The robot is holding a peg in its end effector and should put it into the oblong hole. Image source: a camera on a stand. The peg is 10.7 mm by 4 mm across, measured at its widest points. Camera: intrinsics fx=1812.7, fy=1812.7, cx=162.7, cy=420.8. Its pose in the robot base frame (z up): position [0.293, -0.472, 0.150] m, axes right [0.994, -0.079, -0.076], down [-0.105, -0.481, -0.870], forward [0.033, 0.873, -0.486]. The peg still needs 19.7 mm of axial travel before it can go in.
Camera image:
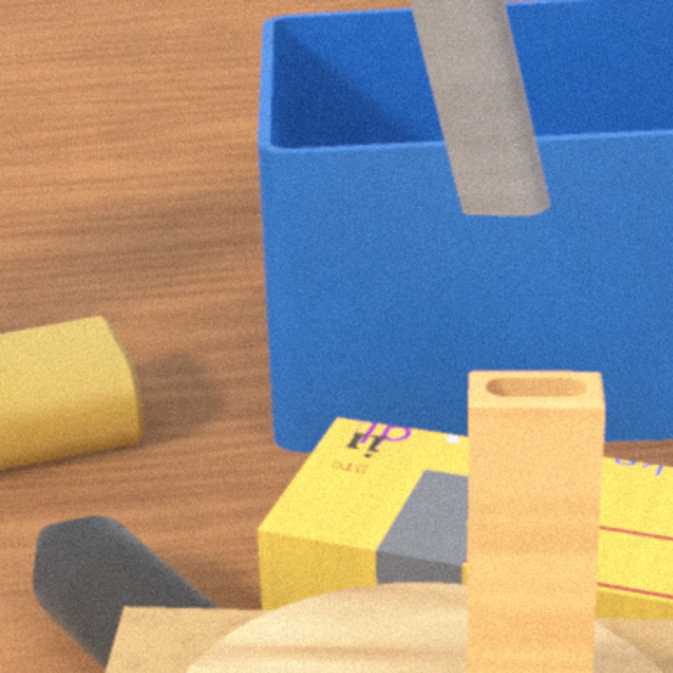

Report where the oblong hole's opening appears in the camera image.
(535, 387)
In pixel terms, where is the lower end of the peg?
(505, 207)
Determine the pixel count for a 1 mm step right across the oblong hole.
9.1
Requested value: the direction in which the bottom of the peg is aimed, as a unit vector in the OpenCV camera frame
[0.30, 0.85, 0.44]
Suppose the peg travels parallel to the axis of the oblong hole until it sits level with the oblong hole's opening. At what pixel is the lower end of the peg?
(503, 365)
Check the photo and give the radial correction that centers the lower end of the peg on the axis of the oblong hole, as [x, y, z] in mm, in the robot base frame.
[2.3, -5.8, 0.0]
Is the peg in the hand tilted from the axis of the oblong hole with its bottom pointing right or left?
right
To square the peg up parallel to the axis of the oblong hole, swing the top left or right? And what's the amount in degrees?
right, 13°
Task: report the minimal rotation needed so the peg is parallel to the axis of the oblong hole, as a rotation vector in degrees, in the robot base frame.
[3, 13, 0]
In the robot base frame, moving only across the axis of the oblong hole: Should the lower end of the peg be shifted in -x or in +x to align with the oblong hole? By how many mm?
+x, 2 mm
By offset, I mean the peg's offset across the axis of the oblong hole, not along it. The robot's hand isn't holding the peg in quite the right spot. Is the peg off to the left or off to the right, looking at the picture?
It's off to the left.
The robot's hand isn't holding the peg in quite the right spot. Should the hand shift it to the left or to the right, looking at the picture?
It should shift it to the right.
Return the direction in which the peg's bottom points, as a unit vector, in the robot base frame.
[0.22, -0.05, -0.97]
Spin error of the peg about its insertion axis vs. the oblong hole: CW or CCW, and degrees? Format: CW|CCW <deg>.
CW 33
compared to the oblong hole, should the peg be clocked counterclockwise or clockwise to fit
counterclockwise
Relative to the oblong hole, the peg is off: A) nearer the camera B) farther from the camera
B
